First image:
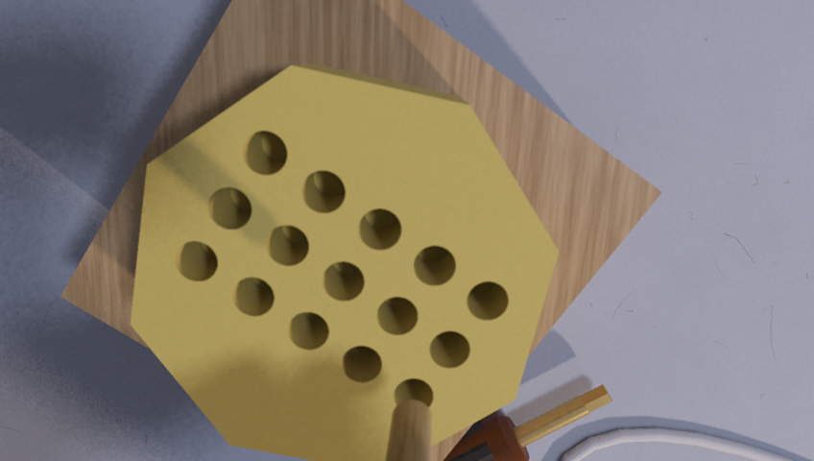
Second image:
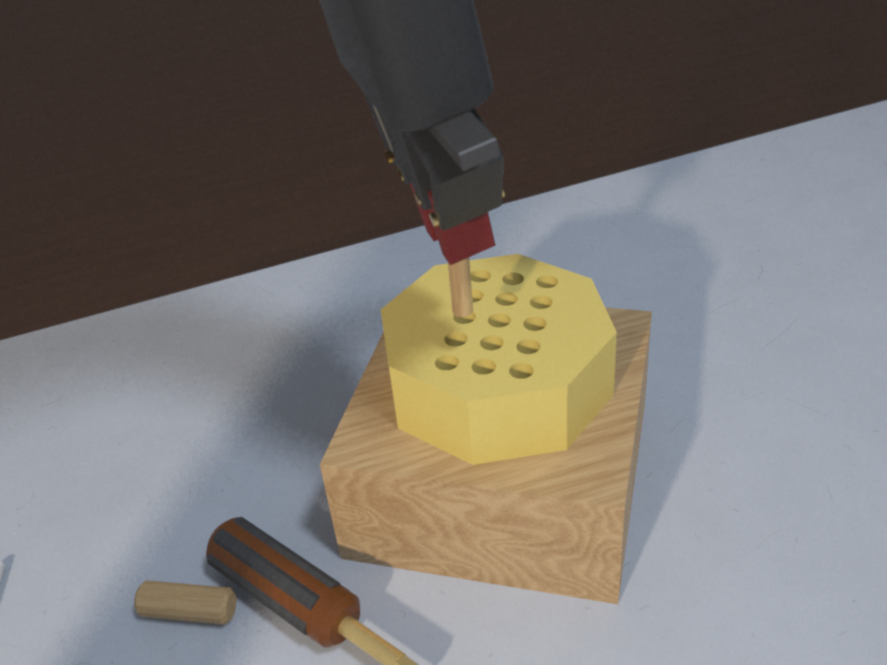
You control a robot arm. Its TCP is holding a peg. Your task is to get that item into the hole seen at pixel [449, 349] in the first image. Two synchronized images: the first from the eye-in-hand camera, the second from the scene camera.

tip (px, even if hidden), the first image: (412, 416)
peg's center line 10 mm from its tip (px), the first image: (409, 444)
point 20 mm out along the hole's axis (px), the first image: (455, 393)
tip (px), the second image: (462, 311)
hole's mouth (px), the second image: (483, 366)
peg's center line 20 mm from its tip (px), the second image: (459, 267)
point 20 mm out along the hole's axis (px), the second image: (481, 326)
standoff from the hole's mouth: 22.3 mm
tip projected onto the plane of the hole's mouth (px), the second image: (466, 356)
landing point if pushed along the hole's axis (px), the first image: (412, 364)

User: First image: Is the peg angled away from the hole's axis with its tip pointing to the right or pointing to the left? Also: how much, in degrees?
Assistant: right, 3°

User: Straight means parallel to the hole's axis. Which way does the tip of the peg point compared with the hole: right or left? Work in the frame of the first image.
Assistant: Right

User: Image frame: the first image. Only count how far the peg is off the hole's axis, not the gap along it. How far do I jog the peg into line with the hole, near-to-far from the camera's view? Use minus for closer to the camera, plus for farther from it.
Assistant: -3.3 mm

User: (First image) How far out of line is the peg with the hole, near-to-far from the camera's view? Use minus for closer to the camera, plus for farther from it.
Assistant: +3.3 mm

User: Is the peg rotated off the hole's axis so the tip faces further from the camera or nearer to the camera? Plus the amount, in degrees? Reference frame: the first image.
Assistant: further, 1°

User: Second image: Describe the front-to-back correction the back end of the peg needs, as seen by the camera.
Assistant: Leaning toward the camera

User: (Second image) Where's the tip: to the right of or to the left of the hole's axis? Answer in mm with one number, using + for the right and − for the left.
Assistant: -6.6

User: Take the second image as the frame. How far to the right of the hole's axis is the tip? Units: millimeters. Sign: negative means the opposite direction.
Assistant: -6.6
